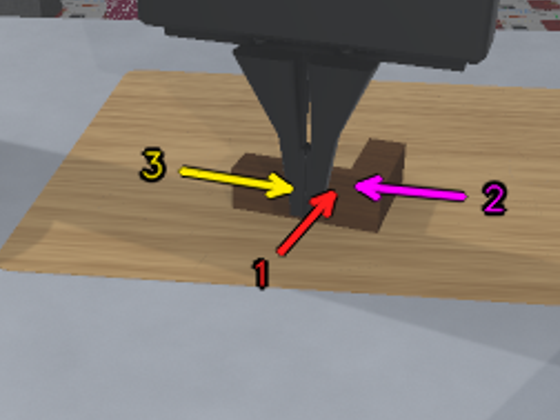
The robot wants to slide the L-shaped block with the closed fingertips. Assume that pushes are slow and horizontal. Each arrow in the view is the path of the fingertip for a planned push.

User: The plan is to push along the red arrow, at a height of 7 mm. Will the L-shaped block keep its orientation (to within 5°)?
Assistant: Yes
